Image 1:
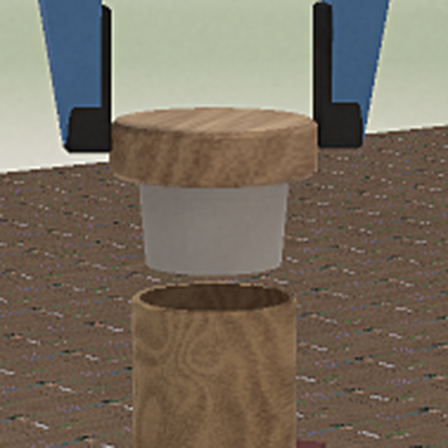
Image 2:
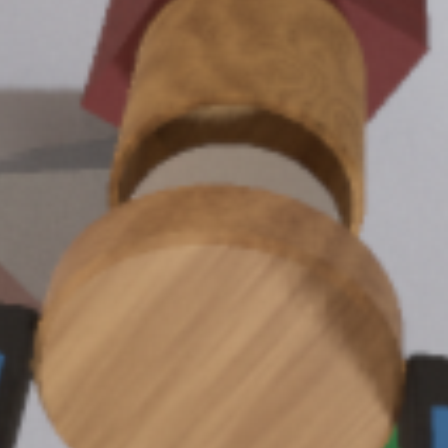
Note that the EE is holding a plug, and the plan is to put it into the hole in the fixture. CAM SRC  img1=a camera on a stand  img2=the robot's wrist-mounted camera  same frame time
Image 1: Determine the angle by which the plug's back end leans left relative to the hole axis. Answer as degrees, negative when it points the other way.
0
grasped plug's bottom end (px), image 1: (213, 263)
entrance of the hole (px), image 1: (214, 296)
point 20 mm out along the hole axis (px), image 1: (214, 188)
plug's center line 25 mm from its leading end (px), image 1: (213, 127)
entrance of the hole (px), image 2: (234, 206)
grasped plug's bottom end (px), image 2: (232, 236)
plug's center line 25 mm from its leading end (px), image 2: (216, 379)
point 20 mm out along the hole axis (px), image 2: (222, 312)
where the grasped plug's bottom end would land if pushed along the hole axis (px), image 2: (236, 205)
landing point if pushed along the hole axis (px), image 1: (213, 297)
